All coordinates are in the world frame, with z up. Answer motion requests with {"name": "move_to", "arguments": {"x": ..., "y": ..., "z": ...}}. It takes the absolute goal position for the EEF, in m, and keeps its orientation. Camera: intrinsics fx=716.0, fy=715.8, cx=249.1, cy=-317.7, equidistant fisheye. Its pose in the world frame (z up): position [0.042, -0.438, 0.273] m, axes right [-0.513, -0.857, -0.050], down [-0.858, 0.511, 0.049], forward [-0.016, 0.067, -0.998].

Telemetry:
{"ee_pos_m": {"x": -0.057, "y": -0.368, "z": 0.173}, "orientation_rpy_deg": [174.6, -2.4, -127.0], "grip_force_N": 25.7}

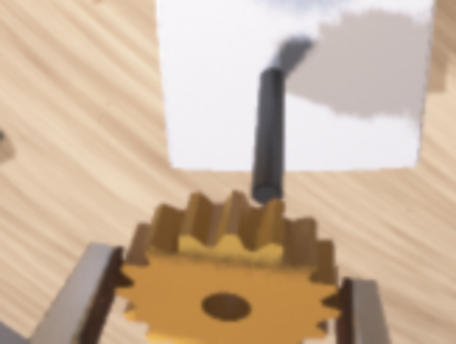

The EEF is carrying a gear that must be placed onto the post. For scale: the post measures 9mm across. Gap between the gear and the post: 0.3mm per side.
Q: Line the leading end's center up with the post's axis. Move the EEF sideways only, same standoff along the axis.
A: {"name": "move_to", "arguments": {"x": -0.076, "y": -0.363, "z": 0.173}}
